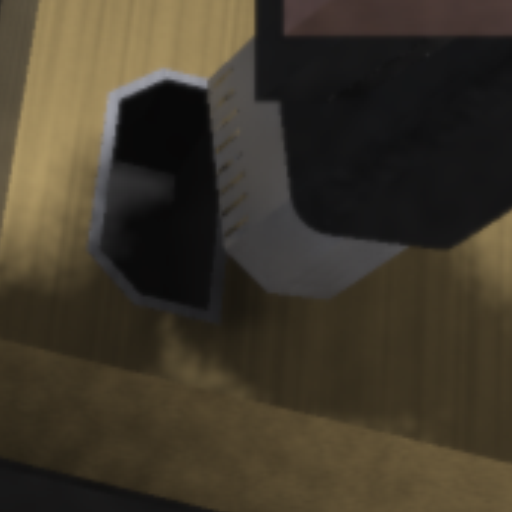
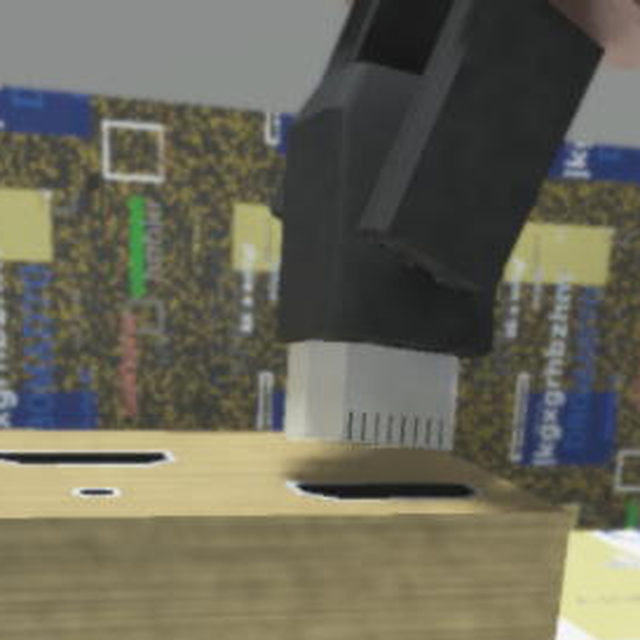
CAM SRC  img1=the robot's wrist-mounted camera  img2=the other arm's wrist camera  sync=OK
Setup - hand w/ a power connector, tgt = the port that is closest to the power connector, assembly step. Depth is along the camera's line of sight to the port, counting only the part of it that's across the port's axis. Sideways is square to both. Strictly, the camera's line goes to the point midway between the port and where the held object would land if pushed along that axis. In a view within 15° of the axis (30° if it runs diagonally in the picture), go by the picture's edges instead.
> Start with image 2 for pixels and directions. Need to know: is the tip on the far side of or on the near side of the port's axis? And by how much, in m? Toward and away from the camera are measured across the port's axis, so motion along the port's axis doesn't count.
Far side, 0.007 m
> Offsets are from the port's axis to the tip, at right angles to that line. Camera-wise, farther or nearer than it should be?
Farther
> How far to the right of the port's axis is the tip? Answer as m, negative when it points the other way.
-0.002
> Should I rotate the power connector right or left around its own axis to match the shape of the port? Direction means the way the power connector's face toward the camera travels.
Left
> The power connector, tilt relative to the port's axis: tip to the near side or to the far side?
Near side
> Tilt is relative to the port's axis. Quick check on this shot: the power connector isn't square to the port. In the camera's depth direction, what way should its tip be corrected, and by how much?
Away from the camera, 9.7°
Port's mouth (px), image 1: (164,186)
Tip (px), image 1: (263,172)
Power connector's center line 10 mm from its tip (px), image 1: (336,111)
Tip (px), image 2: (376,446)
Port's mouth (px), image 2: (389,491)
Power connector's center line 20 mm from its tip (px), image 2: (387,291)
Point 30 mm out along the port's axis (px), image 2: (405,247)
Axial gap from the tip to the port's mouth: 0.005 m
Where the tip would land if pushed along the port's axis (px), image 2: (374,481)
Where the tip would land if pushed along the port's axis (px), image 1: (239,203)
